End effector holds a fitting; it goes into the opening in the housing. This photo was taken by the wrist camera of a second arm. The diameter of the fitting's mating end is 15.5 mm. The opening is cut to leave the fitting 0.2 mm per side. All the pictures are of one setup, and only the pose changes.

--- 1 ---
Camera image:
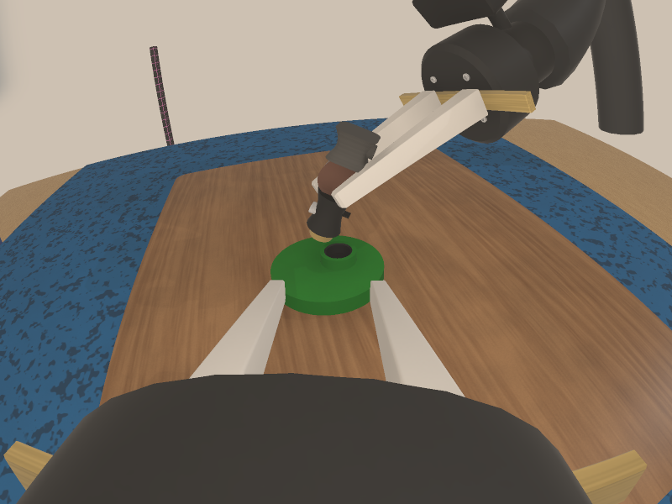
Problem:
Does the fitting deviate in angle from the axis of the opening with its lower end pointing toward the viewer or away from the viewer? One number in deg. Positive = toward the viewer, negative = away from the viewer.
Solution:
-7
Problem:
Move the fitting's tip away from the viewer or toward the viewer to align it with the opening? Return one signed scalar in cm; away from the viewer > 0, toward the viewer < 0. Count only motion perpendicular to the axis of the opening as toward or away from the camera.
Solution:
-1.24

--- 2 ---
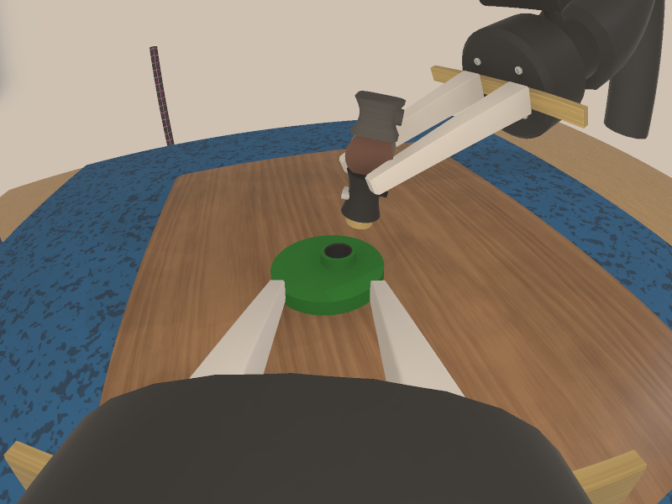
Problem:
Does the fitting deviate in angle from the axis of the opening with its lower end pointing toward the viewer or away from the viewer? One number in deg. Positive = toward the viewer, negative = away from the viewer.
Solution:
-5
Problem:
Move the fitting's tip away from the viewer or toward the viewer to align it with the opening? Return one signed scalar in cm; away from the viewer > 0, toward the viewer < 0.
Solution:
0.50

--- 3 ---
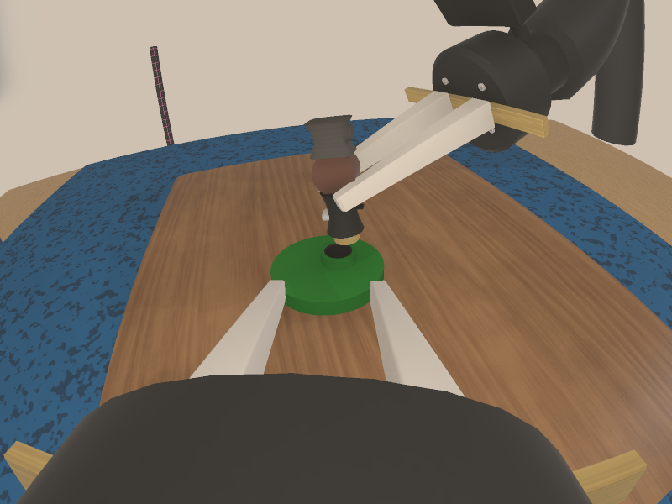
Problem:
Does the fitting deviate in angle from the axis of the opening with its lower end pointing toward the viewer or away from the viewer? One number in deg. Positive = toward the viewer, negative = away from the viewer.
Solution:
2
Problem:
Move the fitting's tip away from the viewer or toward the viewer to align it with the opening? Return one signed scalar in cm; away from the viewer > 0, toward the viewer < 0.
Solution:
0.05

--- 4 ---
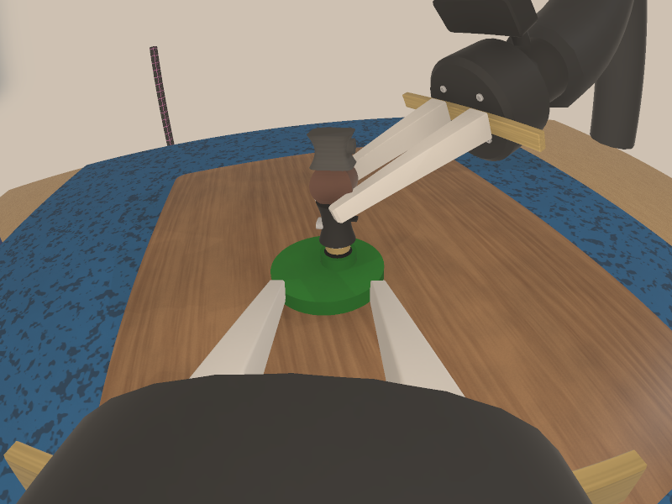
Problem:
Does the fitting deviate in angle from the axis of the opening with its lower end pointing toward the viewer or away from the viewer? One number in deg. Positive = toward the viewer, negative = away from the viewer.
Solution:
0
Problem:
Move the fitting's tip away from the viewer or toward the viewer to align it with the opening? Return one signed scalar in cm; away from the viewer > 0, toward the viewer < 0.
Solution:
0.00

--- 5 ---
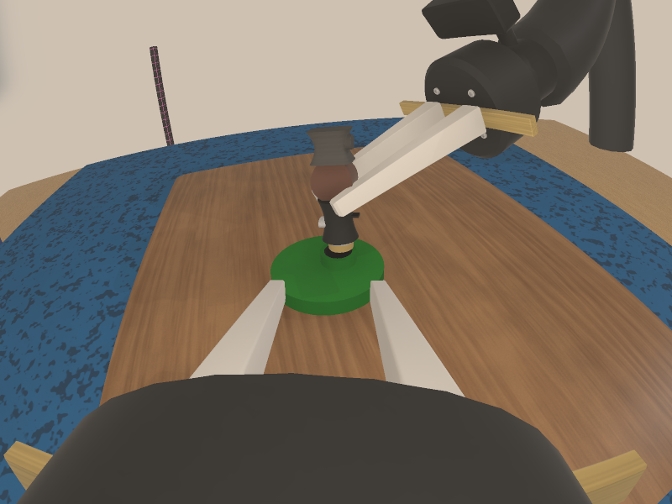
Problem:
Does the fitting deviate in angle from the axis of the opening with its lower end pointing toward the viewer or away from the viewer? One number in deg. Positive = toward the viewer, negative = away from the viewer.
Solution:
6
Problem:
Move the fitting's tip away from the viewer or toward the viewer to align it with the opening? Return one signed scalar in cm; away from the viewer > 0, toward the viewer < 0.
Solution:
-0.10

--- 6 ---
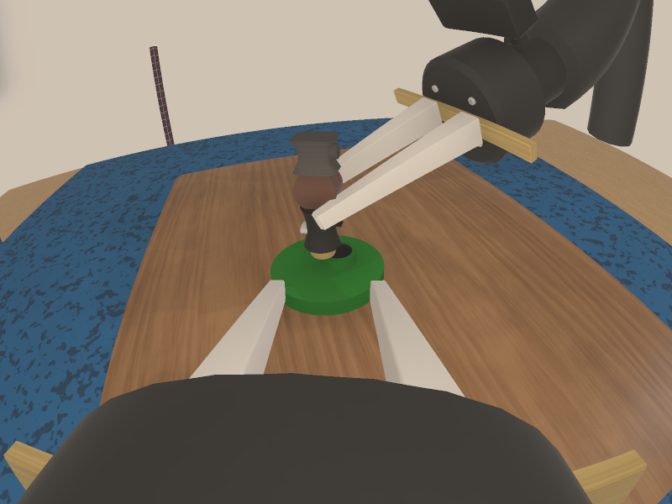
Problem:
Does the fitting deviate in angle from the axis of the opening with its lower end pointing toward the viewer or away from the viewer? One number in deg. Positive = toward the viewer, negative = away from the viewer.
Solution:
-1
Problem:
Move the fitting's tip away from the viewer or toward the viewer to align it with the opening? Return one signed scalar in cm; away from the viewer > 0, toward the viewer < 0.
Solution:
0.24

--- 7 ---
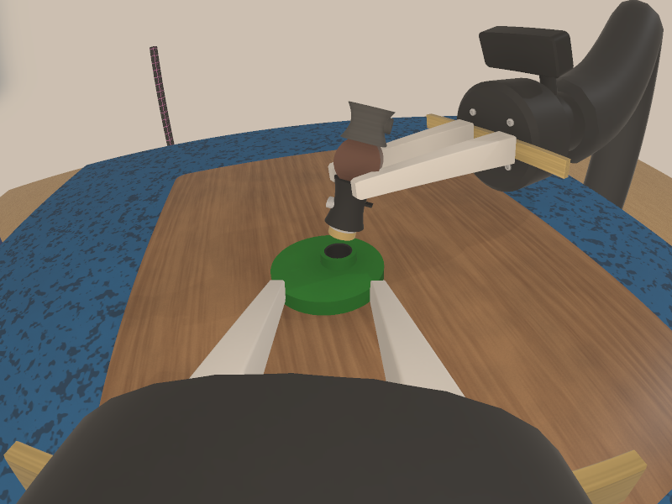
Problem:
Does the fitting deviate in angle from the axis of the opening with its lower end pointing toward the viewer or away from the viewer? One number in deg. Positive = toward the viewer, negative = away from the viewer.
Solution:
9
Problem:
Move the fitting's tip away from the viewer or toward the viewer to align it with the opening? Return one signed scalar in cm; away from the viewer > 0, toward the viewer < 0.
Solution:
1.21

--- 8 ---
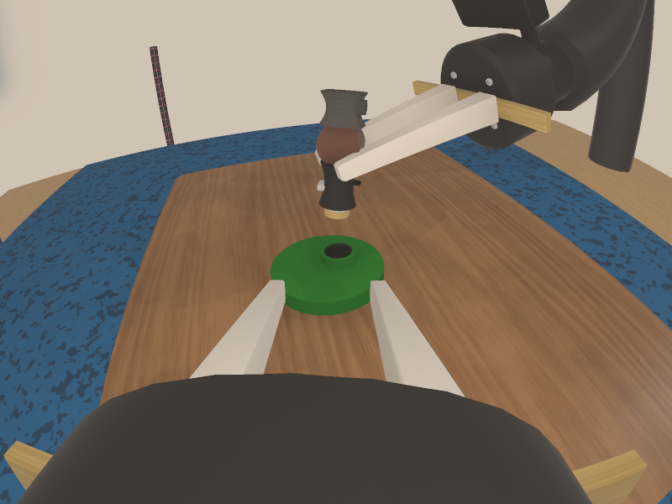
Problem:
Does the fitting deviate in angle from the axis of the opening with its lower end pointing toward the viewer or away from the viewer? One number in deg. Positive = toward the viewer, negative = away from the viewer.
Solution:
3
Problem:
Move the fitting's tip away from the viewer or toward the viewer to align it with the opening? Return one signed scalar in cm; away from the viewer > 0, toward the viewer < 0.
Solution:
-0.61
